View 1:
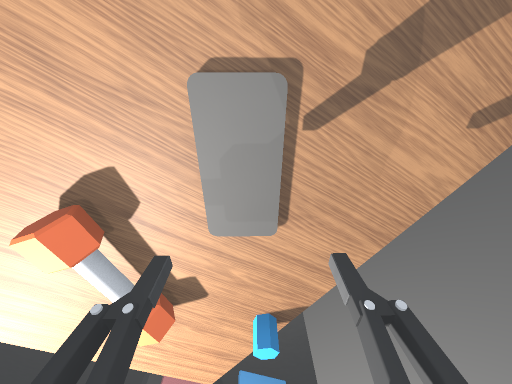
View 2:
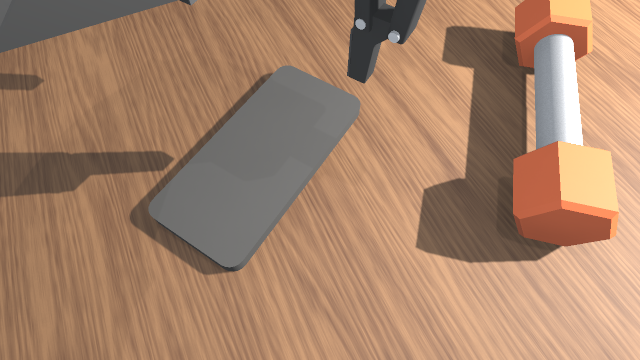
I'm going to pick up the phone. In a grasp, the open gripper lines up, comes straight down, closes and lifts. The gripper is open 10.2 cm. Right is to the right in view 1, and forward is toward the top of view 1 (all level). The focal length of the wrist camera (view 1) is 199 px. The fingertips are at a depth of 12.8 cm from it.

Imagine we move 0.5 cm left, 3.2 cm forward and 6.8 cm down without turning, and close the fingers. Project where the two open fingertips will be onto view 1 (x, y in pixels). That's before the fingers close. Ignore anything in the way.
[186, 172] and [305, 170]

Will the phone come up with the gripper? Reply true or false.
true

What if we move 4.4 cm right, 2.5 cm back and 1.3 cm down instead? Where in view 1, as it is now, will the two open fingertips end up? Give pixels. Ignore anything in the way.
[242, 269] and [374, 267]

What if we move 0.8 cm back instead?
[174, 268] and [327, 266]

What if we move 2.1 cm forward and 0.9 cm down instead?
[169, 226] and [330, 224]
